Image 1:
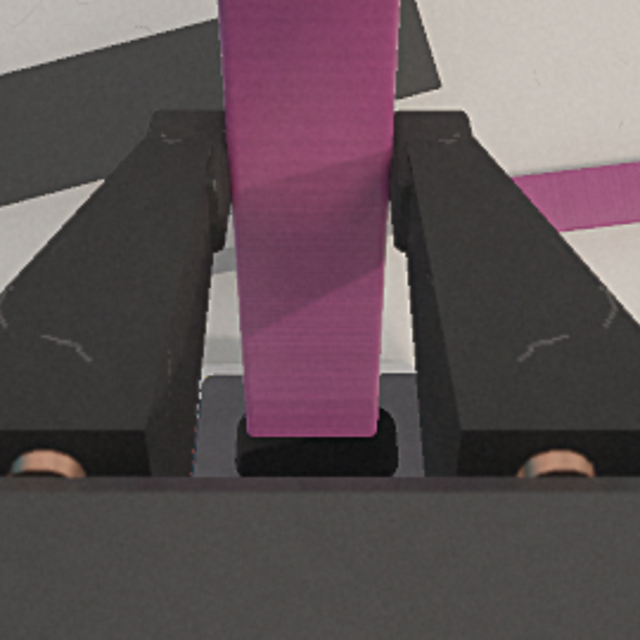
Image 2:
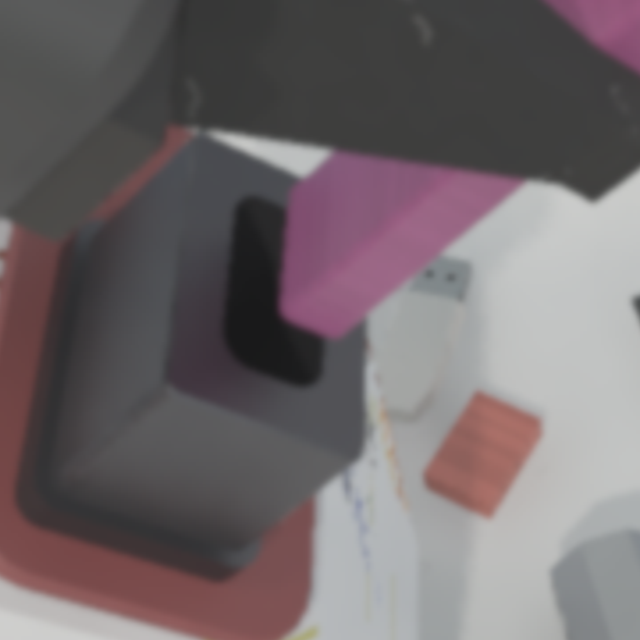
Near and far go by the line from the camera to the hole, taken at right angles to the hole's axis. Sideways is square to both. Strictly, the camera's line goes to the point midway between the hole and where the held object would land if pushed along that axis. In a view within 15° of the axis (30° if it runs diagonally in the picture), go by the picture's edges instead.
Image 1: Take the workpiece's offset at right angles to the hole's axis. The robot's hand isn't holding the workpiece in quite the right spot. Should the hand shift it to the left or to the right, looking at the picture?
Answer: It should shift it to the right.
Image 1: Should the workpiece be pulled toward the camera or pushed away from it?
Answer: pulled
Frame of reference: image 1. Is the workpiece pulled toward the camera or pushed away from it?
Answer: pushed
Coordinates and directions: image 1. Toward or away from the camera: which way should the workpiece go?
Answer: Toward the camera
